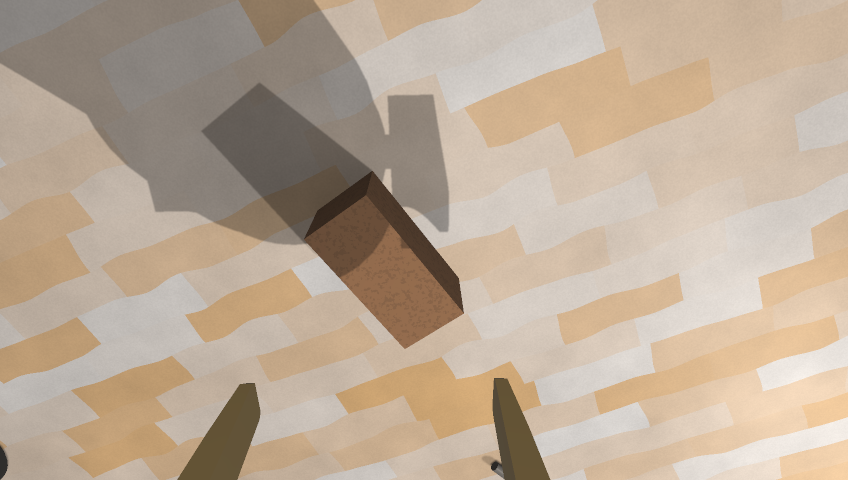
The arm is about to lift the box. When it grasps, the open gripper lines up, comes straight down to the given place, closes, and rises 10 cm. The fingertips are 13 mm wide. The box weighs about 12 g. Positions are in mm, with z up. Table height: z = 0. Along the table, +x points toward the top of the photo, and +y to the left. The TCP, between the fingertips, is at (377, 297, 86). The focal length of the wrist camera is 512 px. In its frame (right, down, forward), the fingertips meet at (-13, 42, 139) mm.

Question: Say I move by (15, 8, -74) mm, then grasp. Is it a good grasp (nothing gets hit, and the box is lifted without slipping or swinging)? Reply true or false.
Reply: true
